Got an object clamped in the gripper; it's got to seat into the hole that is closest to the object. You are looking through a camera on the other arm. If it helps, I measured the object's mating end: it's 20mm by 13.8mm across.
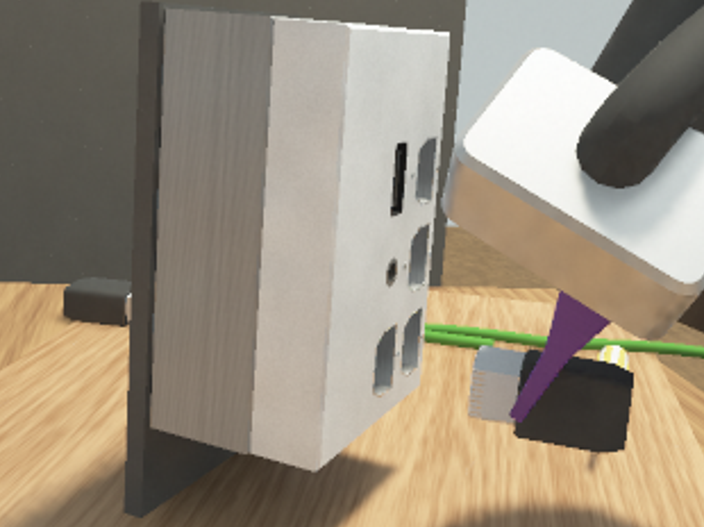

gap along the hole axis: 2.8 cm
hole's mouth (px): (384, 362)
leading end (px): (473, 383)
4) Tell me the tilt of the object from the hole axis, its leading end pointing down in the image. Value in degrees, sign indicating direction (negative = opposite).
+3
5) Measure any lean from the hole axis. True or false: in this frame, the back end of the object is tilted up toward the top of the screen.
True
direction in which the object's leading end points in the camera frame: [-0.96, -0.12, 0.24]
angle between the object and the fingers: 66°
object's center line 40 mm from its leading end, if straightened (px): (609, 414)
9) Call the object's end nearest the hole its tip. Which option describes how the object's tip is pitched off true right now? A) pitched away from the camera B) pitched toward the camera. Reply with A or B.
B
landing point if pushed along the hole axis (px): (388, 364)
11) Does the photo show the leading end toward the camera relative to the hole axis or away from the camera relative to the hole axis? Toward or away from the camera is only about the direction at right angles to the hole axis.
away
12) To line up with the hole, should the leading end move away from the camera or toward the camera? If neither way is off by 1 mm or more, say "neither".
toward
